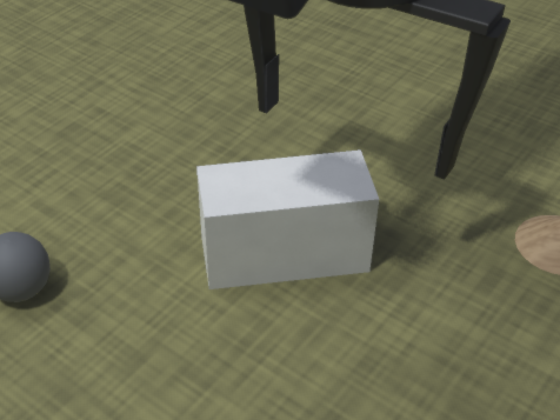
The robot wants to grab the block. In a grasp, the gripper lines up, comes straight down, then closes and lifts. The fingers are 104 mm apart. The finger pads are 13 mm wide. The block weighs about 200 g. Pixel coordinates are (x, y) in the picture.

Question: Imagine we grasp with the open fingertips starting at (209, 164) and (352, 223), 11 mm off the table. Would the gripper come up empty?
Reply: Yes
